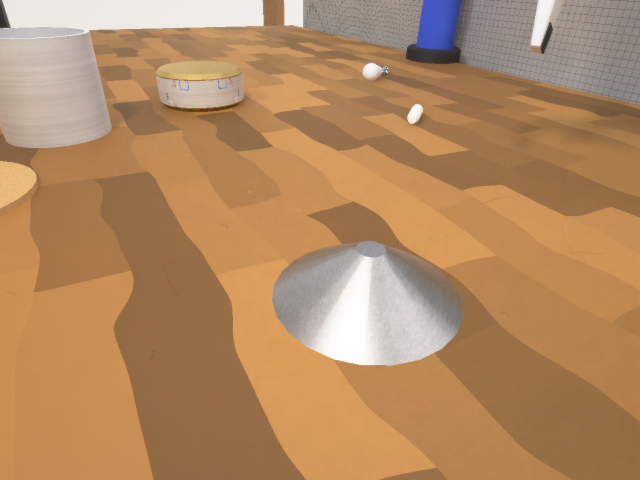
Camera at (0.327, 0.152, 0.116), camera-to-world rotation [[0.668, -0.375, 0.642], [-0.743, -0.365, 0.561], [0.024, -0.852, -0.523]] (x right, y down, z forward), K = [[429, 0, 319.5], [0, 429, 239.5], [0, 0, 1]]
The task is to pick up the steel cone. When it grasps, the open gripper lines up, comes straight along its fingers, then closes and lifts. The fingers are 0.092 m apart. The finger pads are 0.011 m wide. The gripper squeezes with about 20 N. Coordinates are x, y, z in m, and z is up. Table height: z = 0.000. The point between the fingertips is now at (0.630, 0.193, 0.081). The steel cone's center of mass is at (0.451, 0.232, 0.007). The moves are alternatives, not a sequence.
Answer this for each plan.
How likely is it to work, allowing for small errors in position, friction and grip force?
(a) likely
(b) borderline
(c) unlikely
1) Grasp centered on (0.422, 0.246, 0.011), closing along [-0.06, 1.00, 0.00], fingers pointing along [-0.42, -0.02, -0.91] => c
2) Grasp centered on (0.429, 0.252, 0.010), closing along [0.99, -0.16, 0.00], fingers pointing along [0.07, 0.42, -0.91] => c
